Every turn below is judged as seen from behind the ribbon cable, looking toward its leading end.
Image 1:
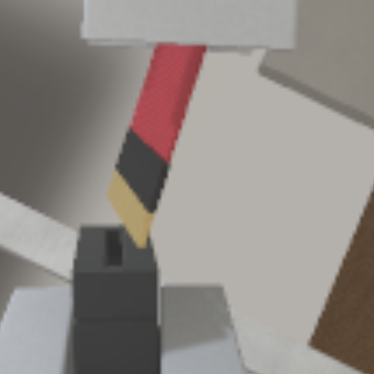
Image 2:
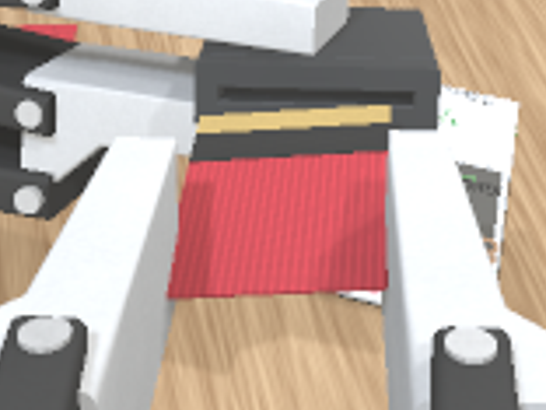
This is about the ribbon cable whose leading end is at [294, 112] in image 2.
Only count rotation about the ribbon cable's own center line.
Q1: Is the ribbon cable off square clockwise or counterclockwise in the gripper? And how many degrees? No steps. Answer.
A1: counterclockwise, 8.3 degrees
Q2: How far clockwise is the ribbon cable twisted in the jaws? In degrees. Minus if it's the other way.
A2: -8.3
